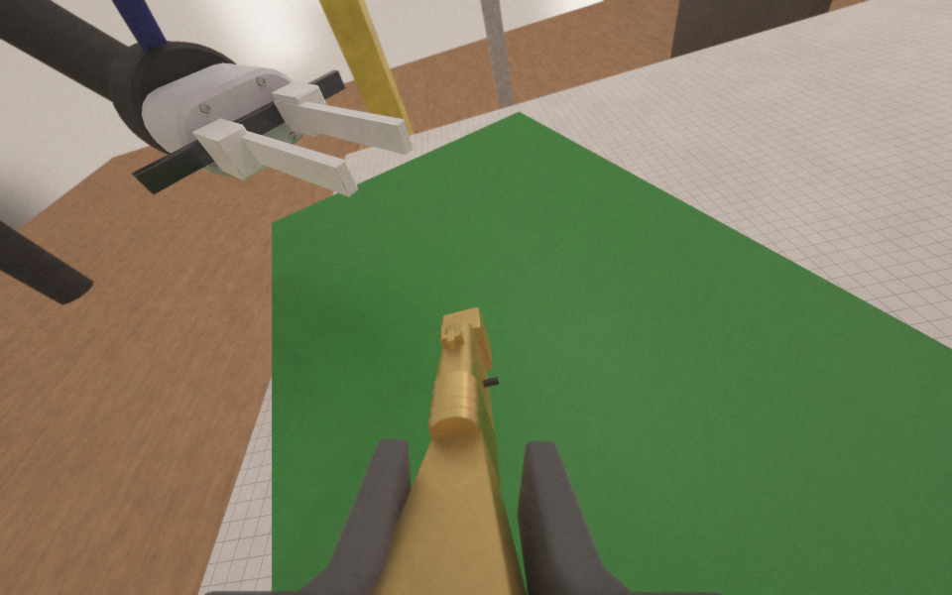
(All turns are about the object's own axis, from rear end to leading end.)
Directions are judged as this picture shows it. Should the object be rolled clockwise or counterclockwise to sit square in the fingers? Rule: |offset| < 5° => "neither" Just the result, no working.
clockwise
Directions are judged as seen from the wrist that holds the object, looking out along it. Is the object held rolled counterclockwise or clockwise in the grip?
counterclockwise
